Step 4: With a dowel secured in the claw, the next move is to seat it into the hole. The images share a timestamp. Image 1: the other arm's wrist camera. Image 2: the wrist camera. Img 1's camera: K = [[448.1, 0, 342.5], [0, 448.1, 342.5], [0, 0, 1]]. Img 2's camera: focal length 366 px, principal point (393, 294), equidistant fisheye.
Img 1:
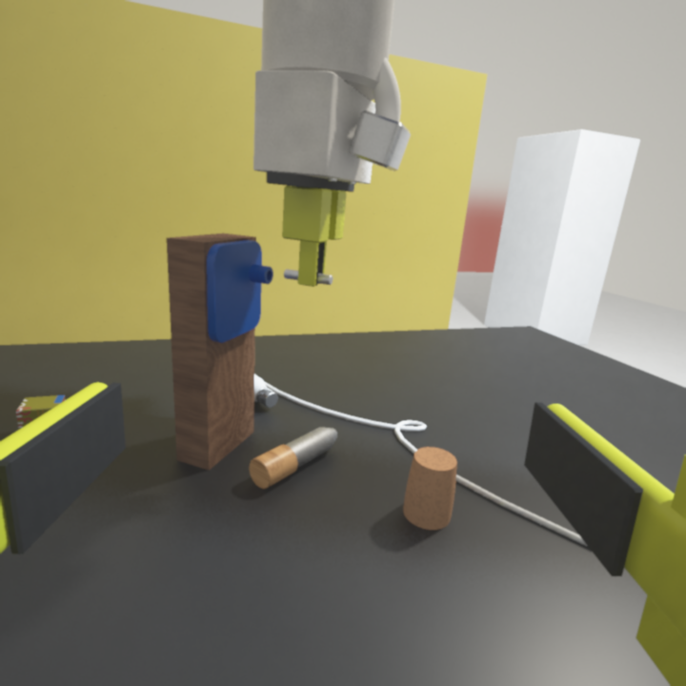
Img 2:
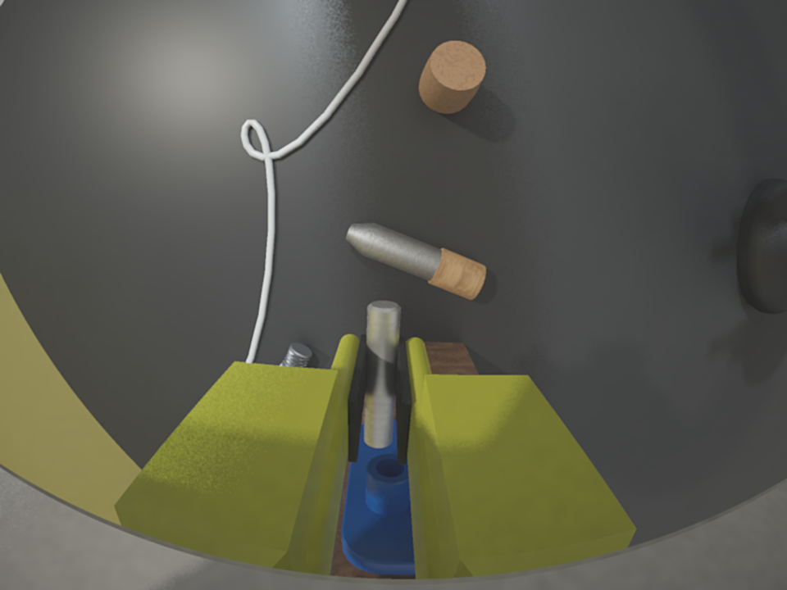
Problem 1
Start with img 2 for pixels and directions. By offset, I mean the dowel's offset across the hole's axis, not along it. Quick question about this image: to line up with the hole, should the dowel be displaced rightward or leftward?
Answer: It should be displaced rightward.
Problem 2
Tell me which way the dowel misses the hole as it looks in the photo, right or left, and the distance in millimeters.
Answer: Left, 3.2 millimeters
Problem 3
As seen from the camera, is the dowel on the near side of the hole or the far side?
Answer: near
